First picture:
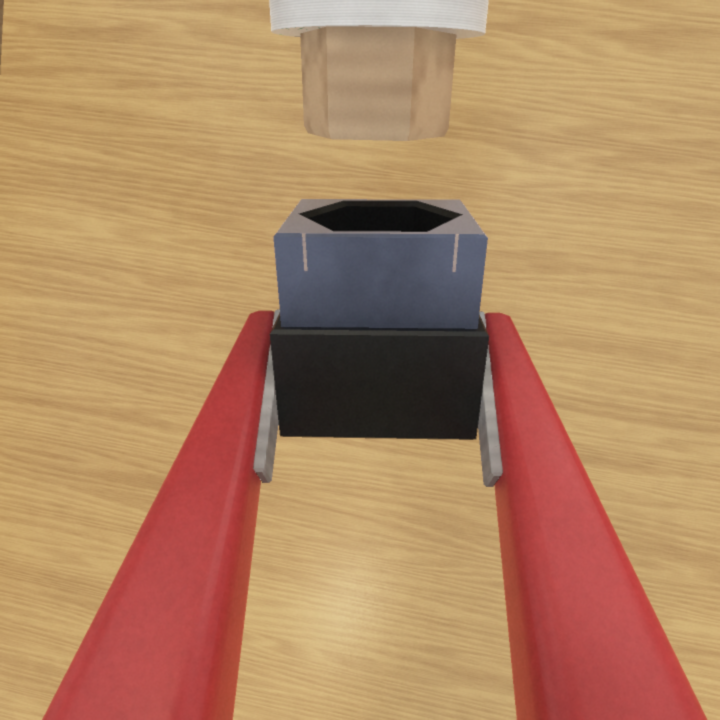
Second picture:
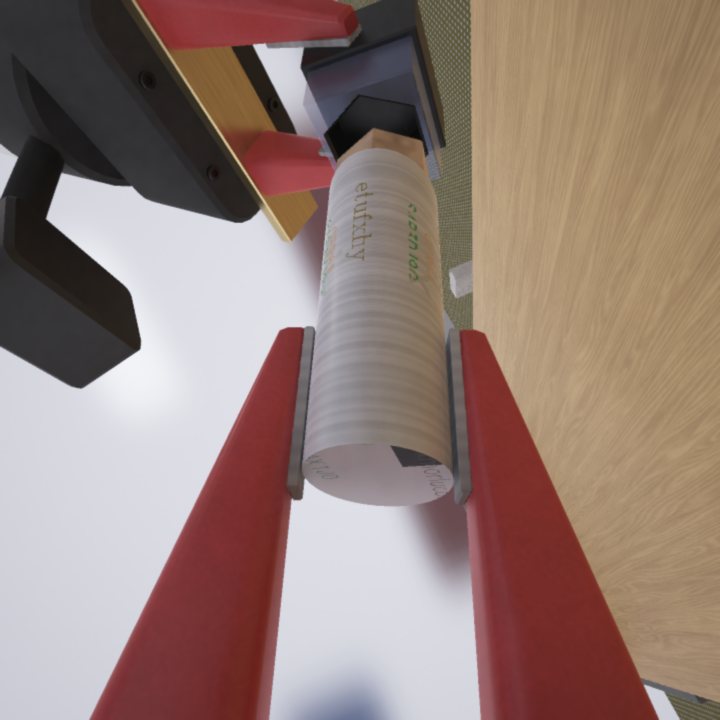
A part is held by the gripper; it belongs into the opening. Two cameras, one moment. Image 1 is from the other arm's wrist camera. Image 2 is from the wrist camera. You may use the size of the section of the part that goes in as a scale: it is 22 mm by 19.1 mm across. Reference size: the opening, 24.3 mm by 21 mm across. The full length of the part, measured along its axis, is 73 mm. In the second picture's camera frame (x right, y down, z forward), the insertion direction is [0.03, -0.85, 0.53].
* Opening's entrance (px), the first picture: (380, 214)
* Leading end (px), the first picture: (375, 134)
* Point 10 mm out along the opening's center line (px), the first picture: (381, 145)
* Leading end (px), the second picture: (384, 168)
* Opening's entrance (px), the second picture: (376, 144)
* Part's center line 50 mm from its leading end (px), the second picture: (381, 354)
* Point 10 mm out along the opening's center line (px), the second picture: (376, 171)
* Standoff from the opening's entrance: 0.0113 m
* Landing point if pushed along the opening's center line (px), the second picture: (385, 138)
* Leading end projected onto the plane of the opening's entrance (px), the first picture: (374, 210)
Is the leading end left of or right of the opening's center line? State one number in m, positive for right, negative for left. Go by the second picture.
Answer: 0.0020
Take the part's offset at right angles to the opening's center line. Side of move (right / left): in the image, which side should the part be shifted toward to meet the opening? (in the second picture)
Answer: Left
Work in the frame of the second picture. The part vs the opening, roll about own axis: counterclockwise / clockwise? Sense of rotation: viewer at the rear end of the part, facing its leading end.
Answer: Clockwise
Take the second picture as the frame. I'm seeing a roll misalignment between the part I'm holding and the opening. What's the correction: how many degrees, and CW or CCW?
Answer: 5° CCW
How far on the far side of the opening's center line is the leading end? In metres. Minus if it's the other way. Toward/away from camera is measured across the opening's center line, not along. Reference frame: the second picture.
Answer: -0.0017
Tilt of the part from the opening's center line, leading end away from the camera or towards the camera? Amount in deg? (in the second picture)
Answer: Towards, 1°
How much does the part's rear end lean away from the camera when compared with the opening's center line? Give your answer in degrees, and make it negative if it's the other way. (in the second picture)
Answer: 1
